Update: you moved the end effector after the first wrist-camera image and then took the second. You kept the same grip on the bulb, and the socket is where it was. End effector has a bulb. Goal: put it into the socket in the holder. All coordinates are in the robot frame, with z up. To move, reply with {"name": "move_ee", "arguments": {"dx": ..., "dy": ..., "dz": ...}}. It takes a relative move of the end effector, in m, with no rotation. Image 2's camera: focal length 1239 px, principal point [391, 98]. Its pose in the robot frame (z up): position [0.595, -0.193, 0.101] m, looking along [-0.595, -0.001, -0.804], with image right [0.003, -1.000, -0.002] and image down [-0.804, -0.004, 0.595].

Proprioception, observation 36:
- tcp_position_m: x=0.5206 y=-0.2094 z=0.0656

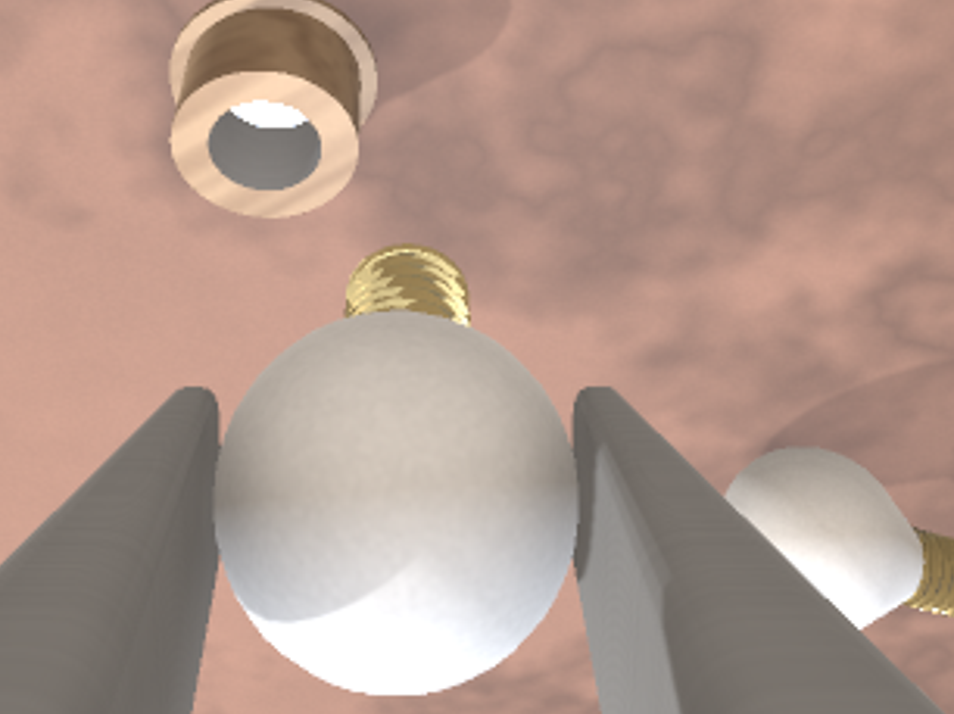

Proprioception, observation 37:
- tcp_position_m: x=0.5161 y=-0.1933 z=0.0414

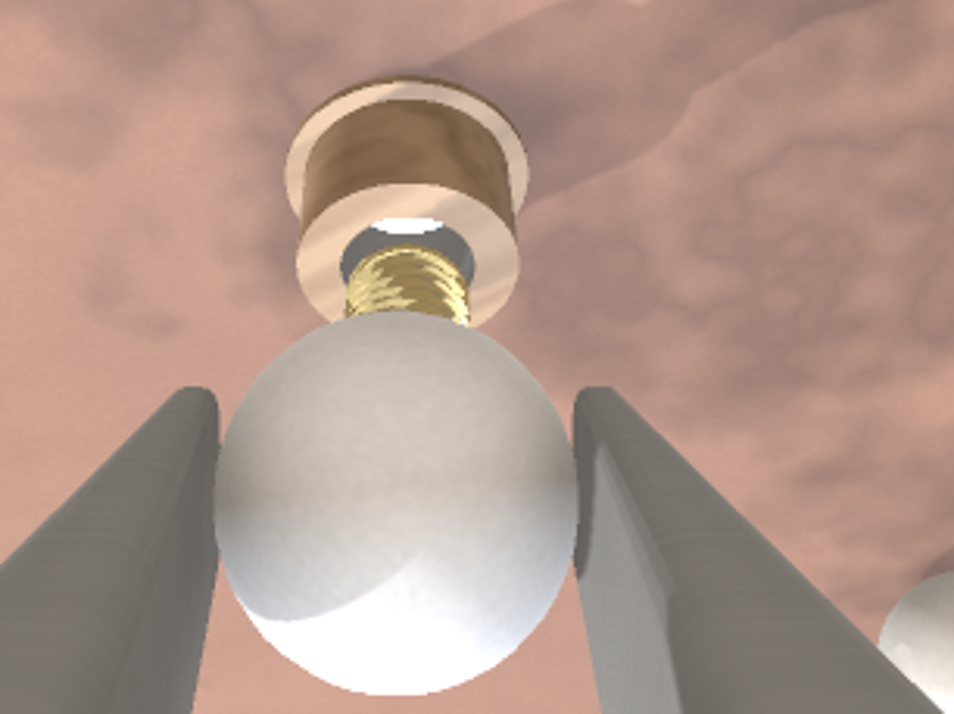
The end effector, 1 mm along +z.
{"name": "move_ee", "arguments": {"dx": 0.0000, "dy": 0.0000, "dz": 0.0010}}

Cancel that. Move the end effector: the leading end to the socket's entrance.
{"name": "move_ee", "arguments": {"dx": 0.0010, "dy": 0.0001, "dz": -0.0025}}
